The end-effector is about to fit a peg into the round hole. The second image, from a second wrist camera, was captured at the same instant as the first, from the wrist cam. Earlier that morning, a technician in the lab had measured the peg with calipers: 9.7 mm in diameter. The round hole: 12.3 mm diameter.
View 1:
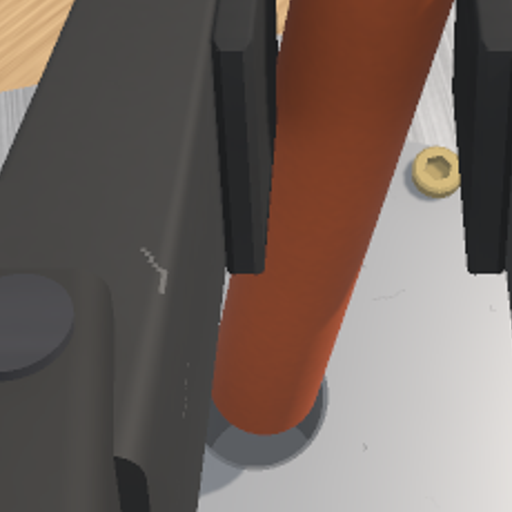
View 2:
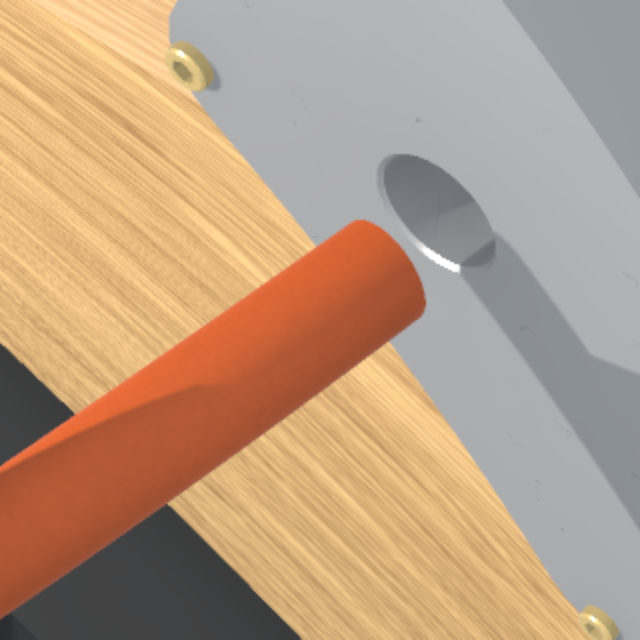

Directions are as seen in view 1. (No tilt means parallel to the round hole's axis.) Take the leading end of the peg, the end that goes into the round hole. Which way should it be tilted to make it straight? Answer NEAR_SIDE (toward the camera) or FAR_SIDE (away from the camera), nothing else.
FAR_SIDE
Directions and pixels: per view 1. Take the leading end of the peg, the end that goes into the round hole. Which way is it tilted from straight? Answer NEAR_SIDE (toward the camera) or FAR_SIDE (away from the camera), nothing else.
NEAR_SIDE
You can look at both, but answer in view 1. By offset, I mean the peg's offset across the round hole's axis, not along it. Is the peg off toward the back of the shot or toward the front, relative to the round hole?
Toward the front
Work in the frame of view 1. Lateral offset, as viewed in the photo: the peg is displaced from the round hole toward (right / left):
Right
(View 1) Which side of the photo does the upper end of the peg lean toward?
The right.
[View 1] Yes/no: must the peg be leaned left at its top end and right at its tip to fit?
yes
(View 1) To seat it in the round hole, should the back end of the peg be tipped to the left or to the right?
left
